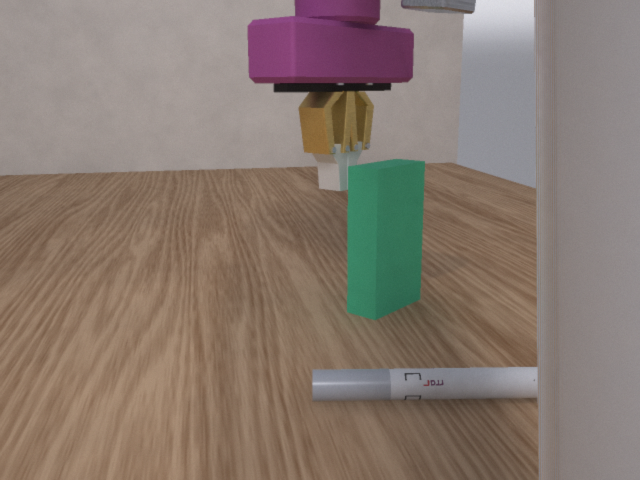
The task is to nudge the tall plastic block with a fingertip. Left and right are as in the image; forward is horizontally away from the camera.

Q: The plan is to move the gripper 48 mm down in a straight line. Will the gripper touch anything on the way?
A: No.
